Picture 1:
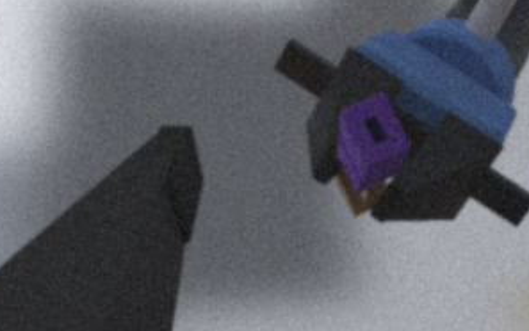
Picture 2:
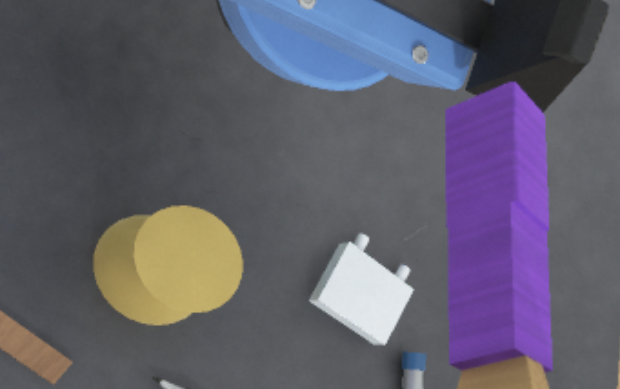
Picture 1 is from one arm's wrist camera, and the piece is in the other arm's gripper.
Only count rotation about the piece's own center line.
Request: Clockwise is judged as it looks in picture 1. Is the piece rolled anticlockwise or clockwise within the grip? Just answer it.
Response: clockwise

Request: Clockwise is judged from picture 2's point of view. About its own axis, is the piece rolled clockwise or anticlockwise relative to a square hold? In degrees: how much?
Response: 30 deg anticlockwise

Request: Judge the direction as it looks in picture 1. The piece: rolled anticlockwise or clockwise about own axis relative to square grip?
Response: clockwise

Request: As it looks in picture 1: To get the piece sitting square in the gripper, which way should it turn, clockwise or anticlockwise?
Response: anticlockwise
